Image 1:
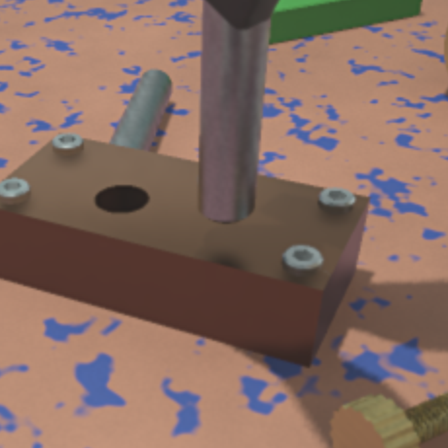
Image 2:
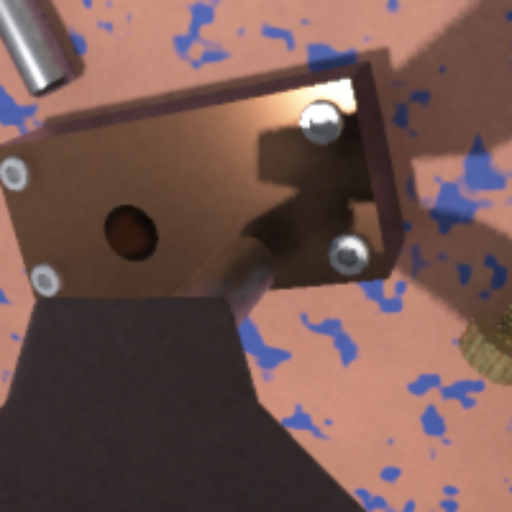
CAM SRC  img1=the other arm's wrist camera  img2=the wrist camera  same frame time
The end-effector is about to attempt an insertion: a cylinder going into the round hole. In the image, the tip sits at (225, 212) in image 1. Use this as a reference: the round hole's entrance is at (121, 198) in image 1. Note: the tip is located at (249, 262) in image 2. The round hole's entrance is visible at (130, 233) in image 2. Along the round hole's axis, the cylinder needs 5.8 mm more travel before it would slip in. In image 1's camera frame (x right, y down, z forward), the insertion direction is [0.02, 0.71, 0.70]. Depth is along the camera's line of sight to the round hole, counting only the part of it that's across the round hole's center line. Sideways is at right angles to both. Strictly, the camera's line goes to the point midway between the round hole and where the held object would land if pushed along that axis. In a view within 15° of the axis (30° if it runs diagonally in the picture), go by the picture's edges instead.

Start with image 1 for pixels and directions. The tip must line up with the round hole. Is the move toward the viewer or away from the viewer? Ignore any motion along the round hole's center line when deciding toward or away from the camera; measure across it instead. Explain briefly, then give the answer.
Image 1: tip at (225, 212), round hole at (121, 198)
Image 2: tip at (249, 262), round hole at (130, 233)
Let g be the gap along the axis, d the offset away from image 1's camera, and s the offset to the right in image 1
s ≈ 19.5 mm
In image 1 it looks -3.2 mm out along the axis: 0.86 g + 0.5 d - 0.04 s = -3.2
In image 2 it looks 15.3 mm across the axis (down is positive): -1.0 d + 0.03 s = 15.3
Solving: g = 5.7 mm, d = -14.7 mm
Answer: away
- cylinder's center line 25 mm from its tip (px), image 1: (233, 70)
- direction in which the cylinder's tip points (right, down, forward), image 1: [0.02, 0.71, 0.70]
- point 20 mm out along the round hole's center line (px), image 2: (72, 276)
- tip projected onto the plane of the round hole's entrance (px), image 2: (260, 249)
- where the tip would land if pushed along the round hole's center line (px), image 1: (224, 239)

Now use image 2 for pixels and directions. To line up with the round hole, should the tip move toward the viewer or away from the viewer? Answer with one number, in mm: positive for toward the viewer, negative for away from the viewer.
-17.3

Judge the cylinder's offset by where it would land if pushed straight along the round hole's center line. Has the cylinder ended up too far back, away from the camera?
No
